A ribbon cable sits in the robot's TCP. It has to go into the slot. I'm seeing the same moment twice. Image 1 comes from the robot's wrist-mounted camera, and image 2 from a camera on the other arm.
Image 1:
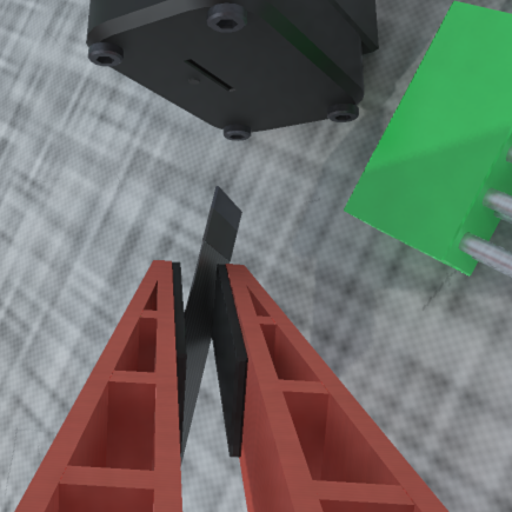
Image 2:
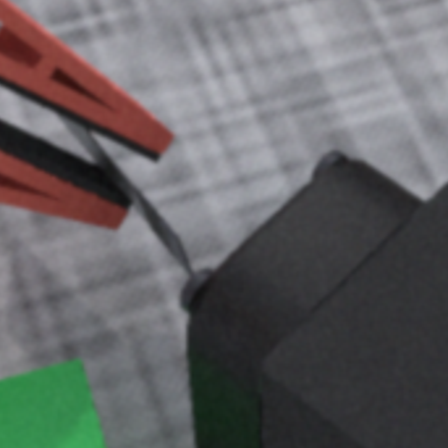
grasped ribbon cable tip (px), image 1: (229, 199)
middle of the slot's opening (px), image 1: (210, 76)
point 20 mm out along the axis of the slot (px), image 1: (208, 182)
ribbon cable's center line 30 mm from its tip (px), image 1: (189, 364)
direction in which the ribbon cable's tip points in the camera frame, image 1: [0.27, -0.91, 0.32]
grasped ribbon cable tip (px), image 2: (185, 258)
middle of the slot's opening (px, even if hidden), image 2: (283, 304)
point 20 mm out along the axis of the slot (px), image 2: (173, 224)
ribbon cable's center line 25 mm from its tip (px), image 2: (85, 138)
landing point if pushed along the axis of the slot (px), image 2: (293, 338)
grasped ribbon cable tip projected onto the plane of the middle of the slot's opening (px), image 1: (231, 97)

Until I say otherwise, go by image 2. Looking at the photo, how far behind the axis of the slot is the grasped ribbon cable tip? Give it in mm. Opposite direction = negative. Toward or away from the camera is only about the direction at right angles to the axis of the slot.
10.4

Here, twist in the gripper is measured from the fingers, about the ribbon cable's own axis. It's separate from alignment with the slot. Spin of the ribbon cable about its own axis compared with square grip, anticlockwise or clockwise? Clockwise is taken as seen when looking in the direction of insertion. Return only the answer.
anticlockwise

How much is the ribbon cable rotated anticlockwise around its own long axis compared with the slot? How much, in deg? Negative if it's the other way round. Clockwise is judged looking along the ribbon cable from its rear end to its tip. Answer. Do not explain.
-13

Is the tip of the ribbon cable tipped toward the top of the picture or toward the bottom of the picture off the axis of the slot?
down

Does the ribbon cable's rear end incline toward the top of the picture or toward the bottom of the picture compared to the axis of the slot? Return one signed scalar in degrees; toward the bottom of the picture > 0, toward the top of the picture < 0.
-12

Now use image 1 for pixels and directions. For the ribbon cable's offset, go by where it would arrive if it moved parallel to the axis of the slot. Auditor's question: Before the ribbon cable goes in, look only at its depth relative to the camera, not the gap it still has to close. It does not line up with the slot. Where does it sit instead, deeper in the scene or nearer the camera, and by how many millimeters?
Deeper in the scene, 10.1 mm
